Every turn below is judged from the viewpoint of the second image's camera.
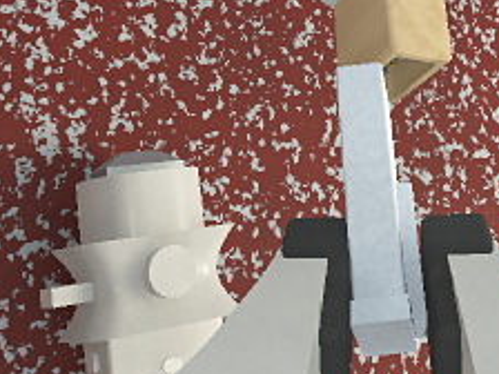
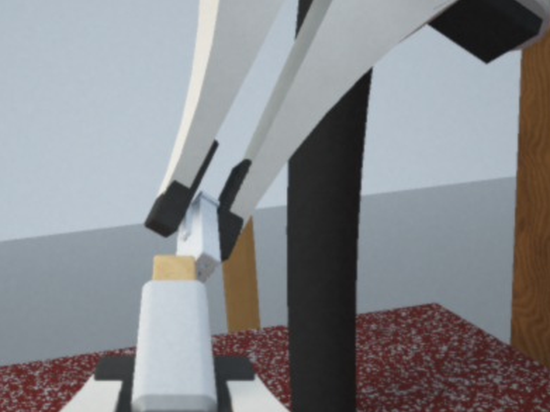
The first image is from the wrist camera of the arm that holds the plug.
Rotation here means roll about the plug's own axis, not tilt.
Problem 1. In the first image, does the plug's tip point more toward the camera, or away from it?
away
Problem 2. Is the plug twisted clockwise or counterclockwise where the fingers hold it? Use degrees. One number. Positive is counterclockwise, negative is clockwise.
-4
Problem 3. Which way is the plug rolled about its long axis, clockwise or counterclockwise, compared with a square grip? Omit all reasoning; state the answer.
clockwise
